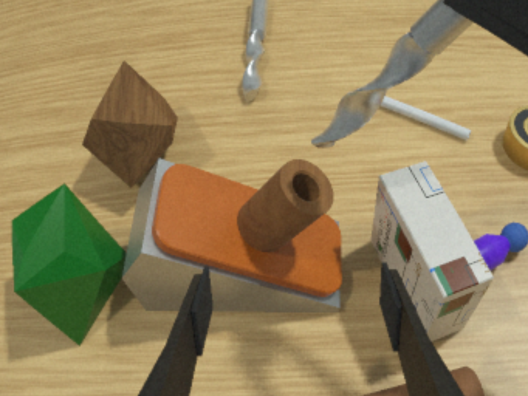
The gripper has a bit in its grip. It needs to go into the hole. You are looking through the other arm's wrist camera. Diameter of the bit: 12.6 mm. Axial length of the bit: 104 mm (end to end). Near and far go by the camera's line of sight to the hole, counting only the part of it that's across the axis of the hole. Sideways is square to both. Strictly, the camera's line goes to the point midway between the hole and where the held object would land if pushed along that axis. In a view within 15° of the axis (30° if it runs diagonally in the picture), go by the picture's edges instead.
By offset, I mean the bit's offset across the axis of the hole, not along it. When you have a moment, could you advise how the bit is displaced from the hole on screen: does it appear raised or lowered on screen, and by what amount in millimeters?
Raised, 8.7 mm

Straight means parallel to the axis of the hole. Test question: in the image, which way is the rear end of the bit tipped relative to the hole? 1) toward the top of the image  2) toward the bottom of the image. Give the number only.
1

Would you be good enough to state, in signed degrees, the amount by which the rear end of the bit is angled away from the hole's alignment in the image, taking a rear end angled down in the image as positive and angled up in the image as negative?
-2°
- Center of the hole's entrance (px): [307, 186]
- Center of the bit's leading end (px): [323, 141]
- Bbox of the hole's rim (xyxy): [293, 172, 321, 201]
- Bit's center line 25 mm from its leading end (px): [363, 101]
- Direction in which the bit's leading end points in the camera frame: [-0.51, 0.39, 0.77]

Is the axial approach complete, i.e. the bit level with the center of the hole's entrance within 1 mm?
No
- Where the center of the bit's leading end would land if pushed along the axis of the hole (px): [293, 169]
